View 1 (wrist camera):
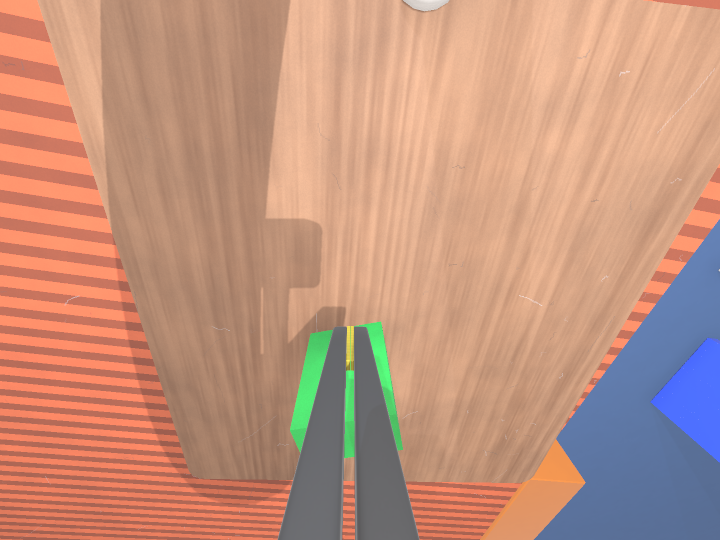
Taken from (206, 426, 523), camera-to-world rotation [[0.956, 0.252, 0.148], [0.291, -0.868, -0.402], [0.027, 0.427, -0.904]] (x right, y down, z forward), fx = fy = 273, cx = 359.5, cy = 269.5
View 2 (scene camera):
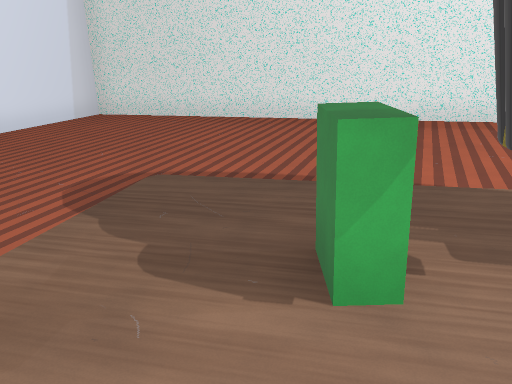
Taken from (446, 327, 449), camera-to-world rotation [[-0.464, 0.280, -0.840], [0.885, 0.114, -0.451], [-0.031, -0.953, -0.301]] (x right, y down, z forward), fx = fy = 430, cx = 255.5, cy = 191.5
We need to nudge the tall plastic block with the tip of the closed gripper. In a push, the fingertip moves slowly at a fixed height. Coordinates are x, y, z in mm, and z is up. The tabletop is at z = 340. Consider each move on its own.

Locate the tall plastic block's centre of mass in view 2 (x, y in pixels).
(357, 196)

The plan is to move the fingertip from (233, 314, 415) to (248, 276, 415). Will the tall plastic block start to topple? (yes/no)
yes

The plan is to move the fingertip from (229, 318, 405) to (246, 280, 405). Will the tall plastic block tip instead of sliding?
Yes.
